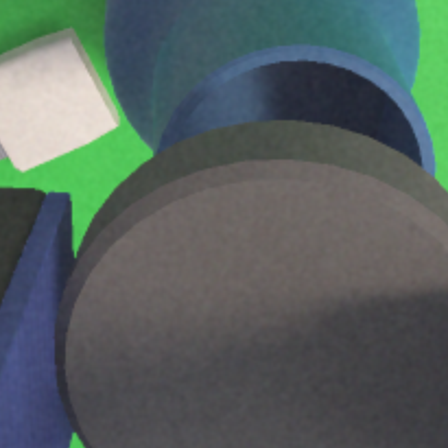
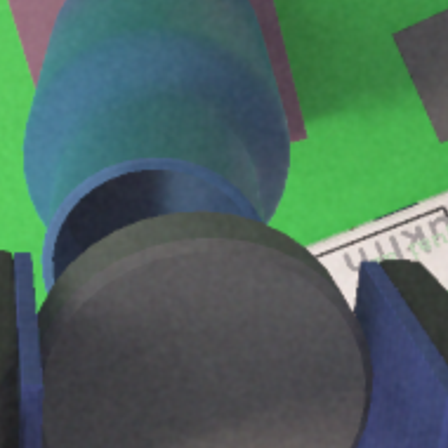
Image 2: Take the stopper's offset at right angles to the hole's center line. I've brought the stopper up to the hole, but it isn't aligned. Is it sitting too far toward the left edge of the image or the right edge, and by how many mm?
The right edge, 1.8 mm
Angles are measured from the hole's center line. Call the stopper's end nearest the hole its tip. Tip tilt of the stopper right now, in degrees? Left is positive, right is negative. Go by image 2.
+6°
